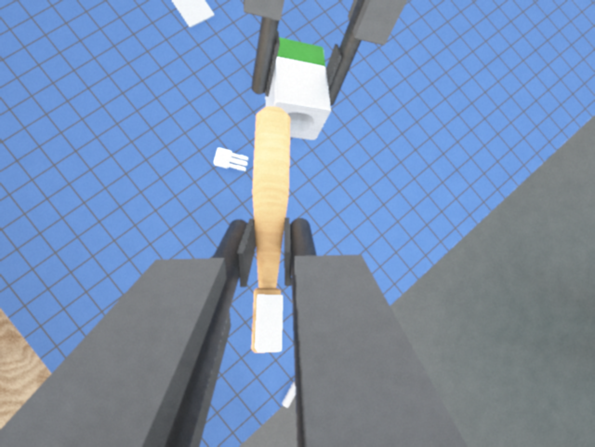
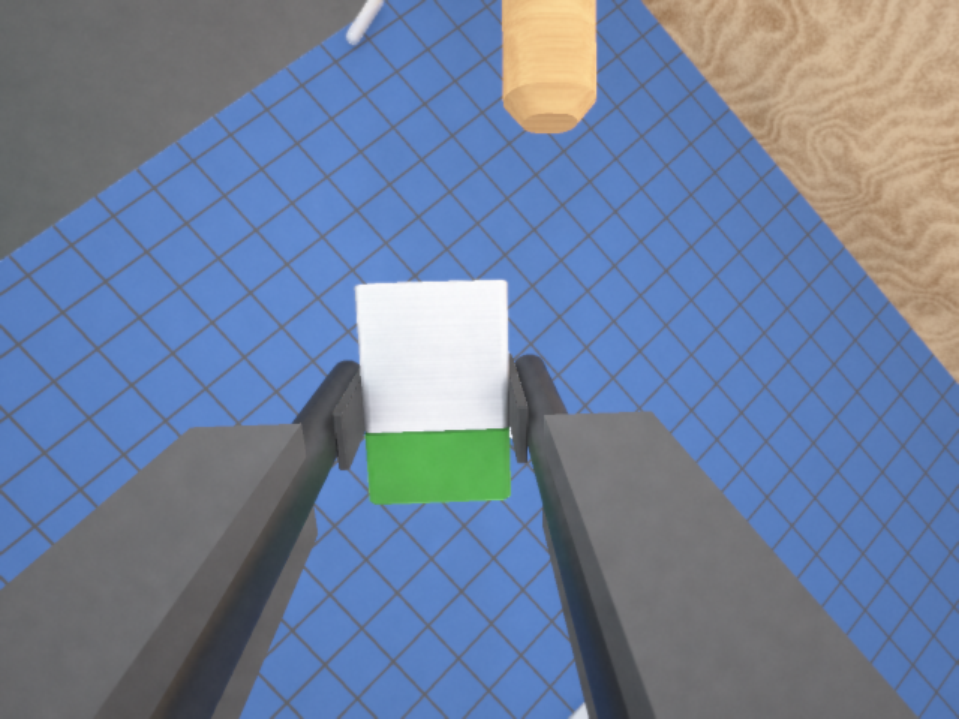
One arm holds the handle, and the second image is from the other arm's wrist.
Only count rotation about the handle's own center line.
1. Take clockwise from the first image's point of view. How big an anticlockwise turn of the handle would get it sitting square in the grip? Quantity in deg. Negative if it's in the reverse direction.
+13.4
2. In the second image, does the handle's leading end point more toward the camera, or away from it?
Toward
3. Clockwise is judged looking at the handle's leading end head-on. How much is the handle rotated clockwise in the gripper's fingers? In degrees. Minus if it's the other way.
-13.4
